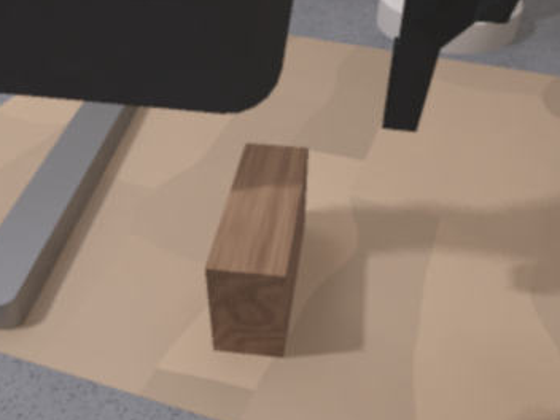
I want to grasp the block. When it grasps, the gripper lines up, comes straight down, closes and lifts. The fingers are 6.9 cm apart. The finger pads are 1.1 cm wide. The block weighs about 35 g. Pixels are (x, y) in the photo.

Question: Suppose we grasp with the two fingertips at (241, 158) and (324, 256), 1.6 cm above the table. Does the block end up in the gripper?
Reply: No
